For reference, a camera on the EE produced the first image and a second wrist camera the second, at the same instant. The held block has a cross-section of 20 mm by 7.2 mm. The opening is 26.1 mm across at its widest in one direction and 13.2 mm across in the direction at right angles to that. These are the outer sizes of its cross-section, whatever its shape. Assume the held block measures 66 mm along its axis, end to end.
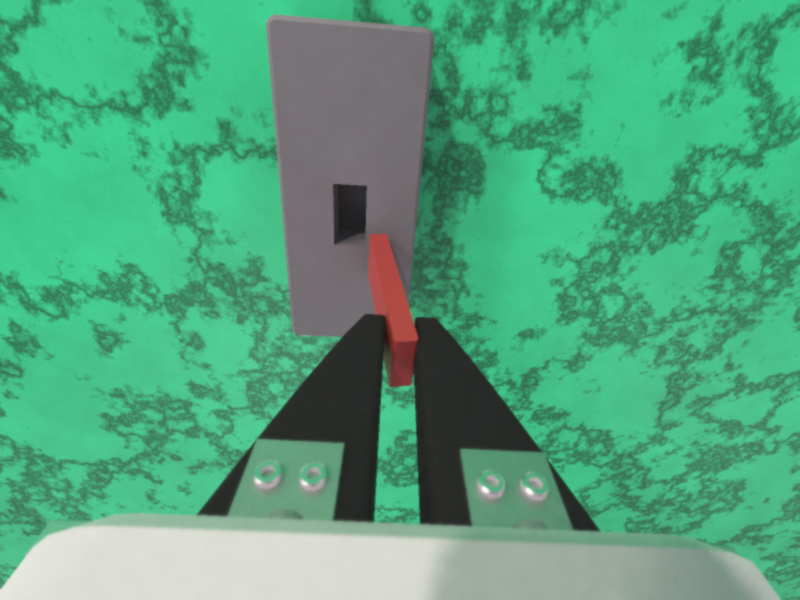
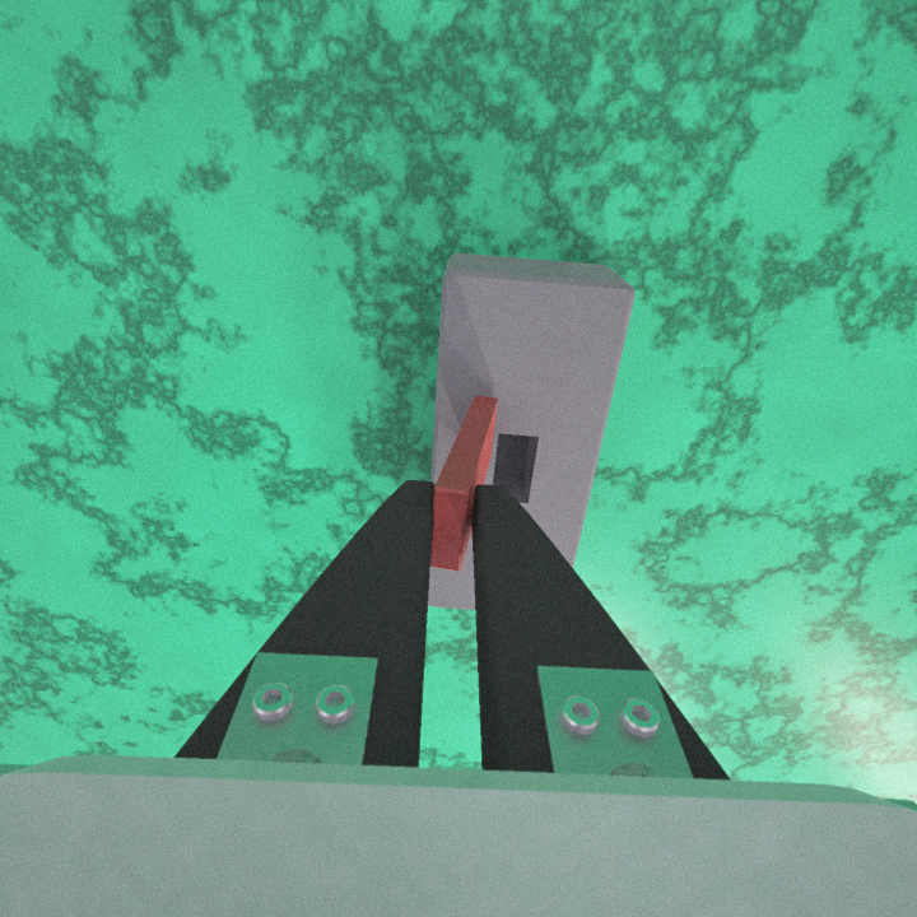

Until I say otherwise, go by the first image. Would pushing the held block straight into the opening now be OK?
No. Swing the held block's rear end 8.0 degrees left and 3.9 degrees toward the camera, pivoting on its leading end. Move the held block 13 mm left and 15 mm toward the camera. Then push it straight in.
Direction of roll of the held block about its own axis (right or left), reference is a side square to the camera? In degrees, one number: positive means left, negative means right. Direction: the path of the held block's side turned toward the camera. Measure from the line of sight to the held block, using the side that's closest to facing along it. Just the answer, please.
-14.3
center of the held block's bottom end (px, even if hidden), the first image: (377, 254)
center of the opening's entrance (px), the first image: (349, 216)
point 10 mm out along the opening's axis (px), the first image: (348, 225)
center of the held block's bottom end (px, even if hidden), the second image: (483, 425)
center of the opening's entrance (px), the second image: (513, 469)
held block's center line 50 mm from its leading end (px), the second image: (459, 497)
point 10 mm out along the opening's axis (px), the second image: (515, 485)
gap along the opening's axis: 1 mm
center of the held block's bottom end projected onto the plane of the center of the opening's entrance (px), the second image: (483, 424)
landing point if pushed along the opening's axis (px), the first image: (377, 253)
